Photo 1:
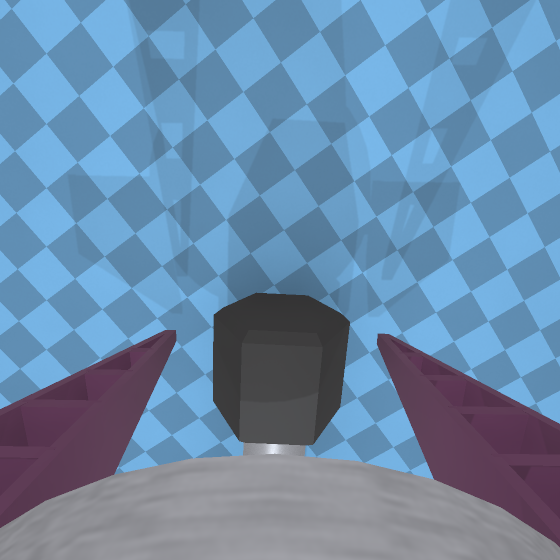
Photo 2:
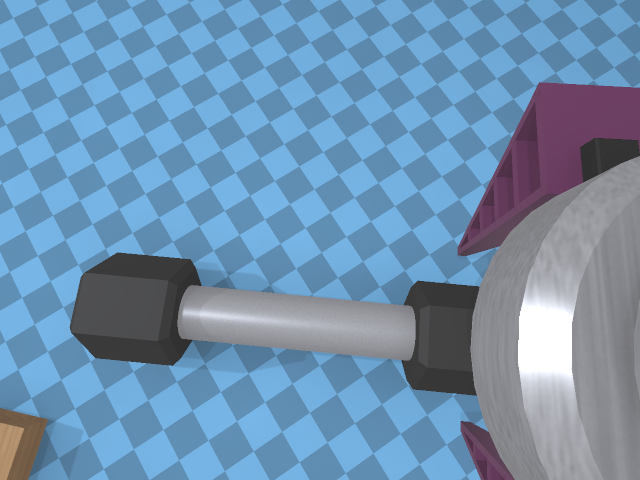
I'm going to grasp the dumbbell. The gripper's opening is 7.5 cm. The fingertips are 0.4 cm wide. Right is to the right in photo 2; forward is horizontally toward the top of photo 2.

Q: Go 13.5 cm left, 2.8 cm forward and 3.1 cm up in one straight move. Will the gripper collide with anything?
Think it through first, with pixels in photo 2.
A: Path of the gripper's tip: (463, 334) to (148, 267)
Height above the table: 1.4 cm to 4.5 cm
Nothing is in the way.
Answer: No
